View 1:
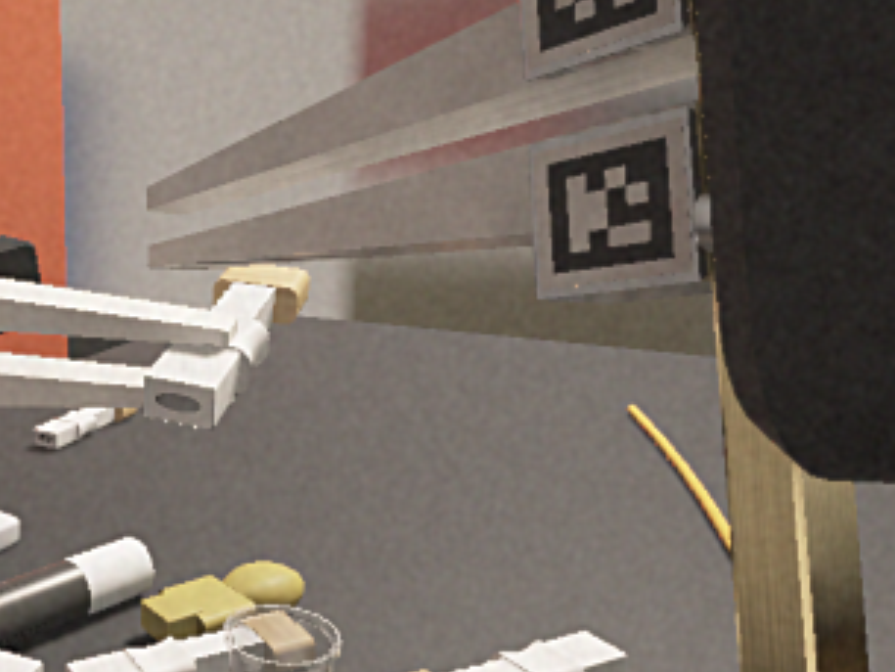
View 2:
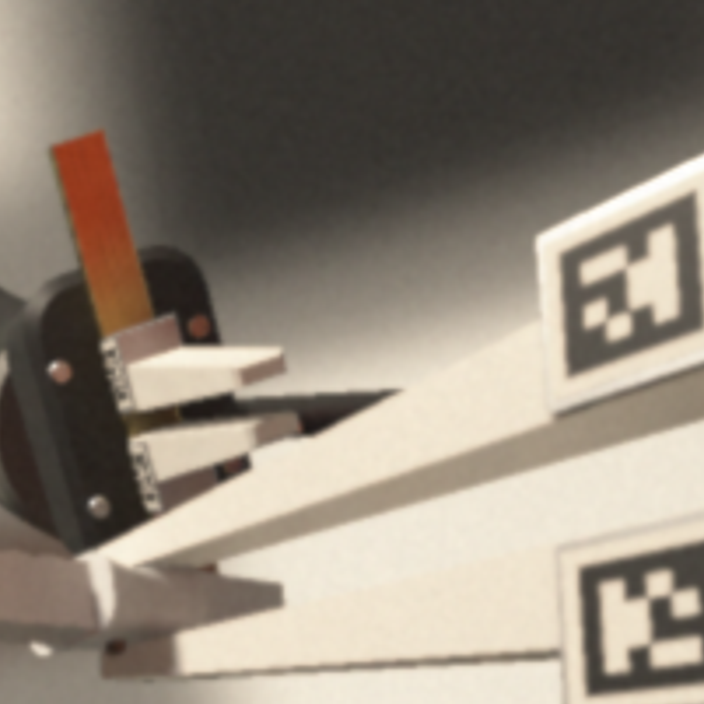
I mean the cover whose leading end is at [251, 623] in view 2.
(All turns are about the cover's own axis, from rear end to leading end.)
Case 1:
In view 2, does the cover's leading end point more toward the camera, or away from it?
away
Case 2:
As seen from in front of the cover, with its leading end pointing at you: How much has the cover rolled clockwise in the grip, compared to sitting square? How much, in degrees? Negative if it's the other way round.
5
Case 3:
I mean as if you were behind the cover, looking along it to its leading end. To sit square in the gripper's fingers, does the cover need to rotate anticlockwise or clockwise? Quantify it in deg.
clockwise, 5 deg
